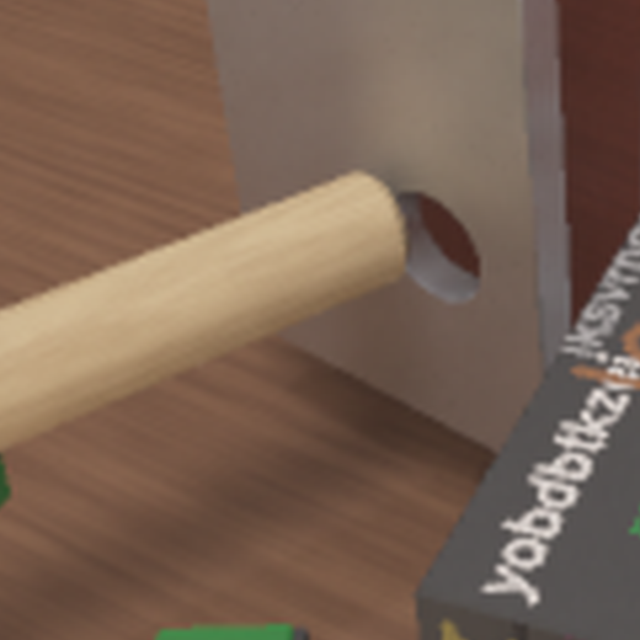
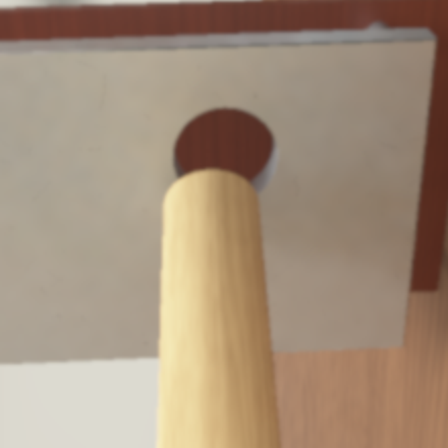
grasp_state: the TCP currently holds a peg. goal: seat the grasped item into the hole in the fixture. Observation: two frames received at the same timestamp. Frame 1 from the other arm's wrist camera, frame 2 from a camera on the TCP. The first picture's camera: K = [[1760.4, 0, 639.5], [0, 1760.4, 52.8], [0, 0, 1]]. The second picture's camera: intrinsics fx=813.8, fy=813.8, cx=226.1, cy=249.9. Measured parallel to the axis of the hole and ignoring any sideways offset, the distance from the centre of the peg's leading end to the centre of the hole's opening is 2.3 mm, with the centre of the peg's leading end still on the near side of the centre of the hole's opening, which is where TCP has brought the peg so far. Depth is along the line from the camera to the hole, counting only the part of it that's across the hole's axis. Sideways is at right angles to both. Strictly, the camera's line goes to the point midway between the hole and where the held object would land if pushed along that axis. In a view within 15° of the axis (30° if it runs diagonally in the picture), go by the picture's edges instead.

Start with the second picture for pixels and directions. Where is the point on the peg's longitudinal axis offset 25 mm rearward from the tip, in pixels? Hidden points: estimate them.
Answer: [214, 292]
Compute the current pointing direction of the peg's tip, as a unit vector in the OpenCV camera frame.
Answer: [-0.03, -0.72, 0.69]
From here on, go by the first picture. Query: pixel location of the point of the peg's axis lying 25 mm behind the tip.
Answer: [250, 277]
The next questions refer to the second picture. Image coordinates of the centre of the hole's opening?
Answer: [225, 157]
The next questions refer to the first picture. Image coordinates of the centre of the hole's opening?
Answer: [432, 246]
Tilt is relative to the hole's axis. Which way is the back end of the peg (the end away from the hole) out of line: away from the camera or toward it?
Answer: Away from the camera
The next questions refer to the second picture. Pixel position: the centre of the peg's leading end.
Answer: [211, 199]
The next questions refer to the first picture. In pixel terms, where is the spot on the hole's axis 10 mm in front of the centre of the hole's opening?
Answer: [391, 277]
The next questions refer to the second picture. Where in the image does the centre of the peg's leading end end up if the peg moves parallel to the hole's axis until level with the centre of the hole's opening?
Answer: [211, 194]
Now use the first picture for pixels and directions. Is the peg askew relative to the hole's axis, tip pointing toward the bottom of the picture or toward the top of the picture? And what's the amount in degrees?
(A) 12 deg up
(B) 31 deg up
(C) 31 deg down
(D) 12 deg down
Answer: D
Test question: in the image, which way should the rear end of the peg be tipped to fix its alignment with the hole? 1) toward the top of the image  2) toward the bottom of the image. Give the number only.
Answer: 2
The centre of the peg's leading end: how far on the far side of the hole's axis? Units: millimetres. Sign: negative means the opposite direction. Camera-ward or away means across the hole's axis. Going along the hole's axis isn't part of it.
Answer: 3.6
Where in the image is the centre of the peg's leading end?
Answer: [386, 222]
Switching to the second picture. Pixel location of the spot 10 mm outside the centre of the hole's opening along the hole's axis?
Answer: [227, 178]
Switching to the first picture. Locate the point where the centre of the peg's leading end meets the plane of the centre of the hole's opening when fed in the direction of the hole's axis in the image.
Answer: [395, 215]
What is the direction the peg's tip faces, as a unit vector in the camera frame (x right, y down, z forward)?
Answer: [0.80, -0.31, 0.52]
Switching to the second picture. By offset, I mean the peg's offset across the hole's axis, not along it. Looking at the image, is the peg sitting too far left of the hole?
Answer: Yes
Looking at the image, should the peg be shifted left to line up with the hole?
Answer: No
